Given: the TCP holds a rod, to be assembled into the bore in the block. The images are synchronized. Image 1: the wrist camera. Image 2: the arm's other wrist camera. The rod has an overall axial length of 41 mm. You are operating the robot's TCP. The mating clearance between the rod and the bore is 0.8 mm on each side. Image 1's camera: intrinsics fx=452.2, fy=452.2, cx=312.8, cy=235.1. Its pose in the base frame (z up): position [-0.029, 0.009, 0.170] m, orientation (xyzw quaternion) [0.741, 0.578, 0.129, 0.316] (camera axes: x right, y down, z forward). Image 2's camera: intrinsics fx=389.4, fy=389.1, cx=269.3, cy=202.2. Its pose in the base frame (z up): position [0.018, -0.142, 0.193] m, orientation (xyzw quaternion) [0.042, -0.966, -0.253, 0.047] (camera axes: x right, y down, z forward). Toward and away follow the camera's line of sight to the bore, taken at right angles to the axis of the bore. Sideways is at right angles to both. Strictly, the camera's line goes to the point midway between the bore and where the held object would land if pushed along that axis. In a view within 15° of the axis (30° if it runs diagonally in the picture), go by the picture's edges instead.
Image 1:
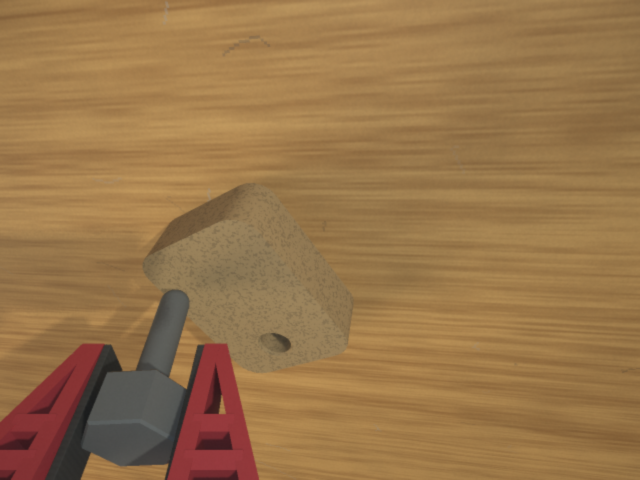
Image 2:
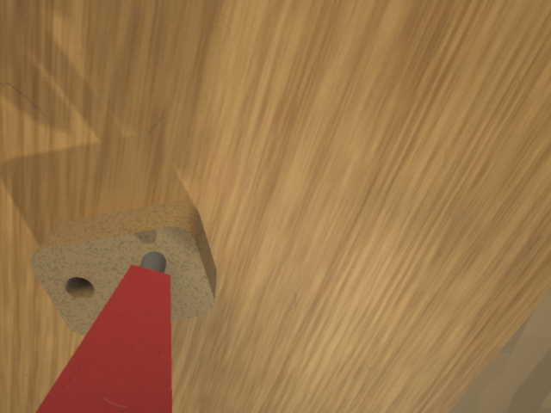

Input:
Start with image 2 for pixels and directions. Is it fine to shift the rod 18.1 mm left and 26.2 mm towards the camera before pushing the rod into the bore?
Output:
Not yet. That move goes the wrong way. Tilt the rod's tail end 10 degrees towards the camera, pivoting on its tip. Shift the rod 18.1 mm left and 26.2 mm away from the camera. Then slide it straight in.
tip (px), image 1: [178, 293]
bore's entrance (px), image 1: [275, 344]
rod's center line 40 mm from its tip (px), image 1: [131, 439]
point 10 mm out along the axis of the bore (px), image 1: [266, 373]
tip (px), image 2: [156, 255]
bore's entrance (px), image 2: [78, 289]
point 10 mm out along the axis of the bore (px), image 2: [66, 311]
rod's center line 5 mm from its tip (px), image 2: [152, 267]
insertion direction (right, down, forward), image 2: [-0.07, -0.49, 0.87]
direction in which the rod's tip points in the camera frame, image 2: [0.00, -0.63, 0.78]
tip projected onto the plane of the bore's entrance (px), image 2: [158, 249]
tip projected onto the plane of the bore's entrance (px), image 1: [182, 285]
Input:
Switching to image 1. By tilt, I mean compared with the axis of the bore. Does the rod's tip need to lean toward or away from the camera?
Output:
It needs to lean toward the camera.
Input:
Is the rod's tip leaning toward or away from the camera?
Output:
It's leaning away from the camera.
